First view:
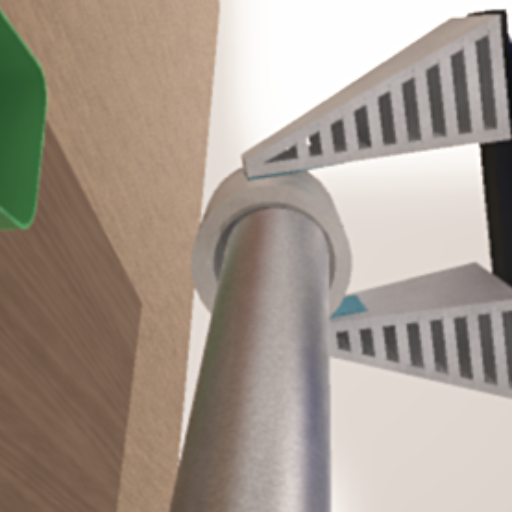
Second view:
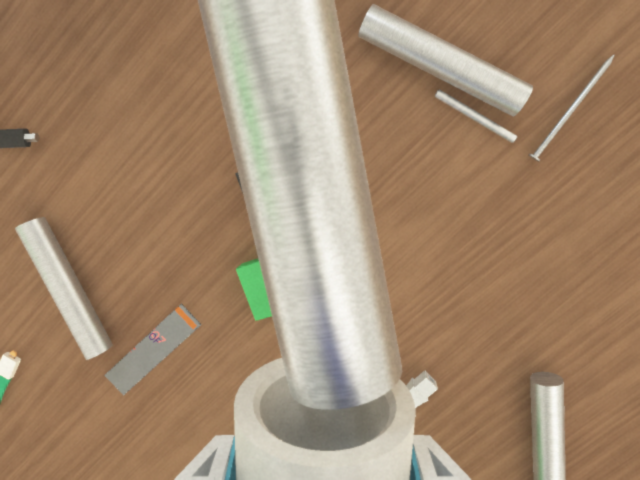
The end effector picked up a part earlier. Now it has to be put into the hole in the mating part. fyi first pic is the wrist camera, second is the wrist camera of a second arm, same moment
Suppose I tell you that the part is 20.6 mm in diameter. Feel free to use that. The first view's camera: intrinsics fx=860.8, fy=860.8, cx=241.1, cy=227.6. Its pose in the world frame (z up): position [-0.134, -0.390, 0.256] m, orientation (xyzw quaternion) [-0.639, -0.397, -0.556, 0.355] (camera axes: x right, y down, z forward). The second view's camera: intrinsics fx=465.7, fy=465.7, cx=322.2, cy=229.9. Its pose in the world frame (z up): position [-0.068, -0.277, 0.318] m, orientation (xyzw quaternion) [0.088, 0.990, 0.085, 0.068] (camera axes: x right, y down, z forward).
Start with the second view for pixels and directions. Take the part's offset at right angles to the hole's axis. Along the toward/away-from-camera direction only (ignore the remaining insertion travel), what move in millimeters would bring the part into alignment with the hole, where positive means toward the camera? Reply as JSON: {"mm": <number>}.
{"mm": -1.5}

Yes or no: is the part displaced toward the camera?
Yes

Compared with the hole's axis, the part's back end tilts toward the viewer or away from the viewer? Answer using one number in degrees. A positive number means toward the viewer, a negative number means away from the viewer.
-5

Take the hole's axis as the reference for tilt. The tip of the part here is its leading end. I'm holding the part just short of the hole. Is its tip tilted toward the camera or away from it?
Toward the camera.

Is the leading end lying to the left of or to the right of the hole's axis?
Right
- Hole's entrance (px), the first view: (271, 264)
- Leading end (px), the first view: (276, 254)
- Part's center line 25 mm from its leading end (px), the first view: (270, 322)
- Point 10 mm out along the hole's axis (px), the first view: (271, 278)
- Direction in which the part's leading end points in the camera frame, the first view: [0.08, -0.44, 0.89]
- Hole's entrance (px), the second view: (324, 398)
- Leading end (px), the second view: (345, 375)
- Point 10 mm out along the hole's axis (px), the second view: (326, 351)
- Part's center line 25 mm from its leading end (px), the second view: (317, 242)
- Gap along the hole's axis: 6.1 mm
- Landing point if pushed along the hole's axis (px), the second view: (343, 405)
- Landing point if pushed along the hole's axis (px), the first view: (276, 247)
